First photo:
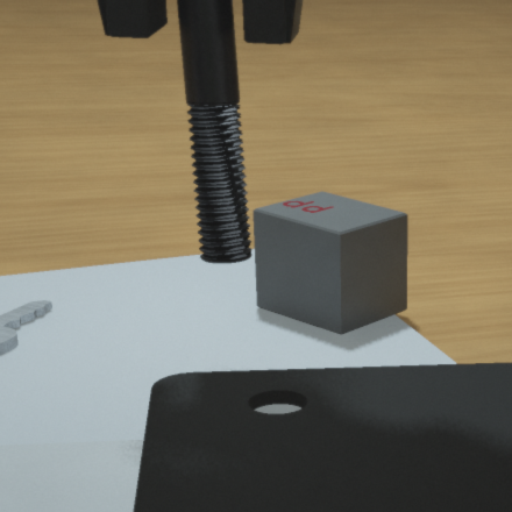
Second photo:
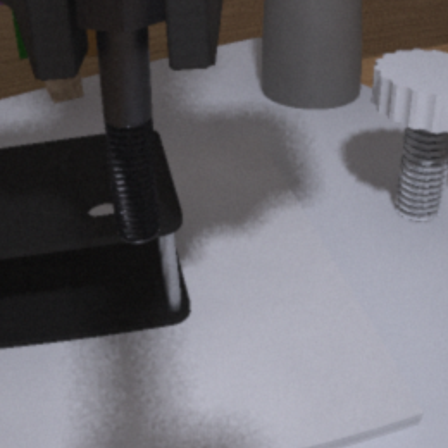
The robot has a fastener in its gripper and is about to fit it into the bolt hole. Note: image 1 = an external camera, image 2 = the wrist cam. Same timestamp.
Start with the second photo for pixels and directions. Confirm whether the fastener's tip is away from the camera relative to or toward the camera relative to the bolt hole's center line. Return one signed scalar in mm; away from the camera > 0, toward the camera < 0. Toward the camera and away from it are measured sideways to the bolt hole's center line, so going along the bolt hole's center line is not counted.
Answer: -35.0

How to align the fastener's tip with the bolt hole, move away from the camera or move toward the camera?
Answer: Away

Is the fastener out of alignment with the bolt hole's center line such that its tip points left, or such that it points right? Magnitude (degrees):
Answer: Left, 2°

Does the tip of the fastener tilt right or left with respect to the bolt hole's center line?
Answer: Left

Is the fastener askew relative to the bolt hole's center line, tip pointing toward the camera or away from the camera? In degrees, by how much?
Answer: Away, 4°

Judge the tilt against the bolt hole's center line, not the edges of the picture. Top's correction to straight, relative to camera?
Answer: 4° away from the camera.
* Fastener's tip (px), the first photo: (226, 257)
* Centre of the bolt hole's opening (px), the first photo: (278, 401)
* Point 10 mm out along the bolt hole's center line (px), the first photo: (276, 348)
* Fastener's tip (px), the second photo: (138, 230)
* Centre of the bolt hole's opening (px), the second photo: (103, 206)
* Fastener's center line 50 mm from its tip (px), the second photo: (121, 15)
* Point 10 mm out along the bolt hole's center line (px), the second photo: (98, 176)
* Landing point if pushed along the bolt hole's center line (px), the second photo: (145, 280)
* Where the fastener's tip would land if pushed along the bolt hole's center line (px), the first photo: (230, 331)

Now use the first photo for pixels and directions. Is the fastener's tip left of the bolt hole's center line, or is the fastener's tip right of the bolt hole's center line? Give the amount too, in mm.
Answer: Left, 8.1 mm

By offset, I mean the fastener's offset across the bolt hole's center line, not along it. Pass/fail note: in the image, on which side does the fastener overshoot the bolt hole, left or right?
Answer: Left

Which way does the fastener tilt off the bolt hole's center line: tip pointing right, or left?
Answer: Right

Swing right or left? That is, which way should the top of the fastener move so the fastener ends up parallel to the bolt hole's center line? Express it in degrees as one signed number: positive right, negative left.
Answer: 2
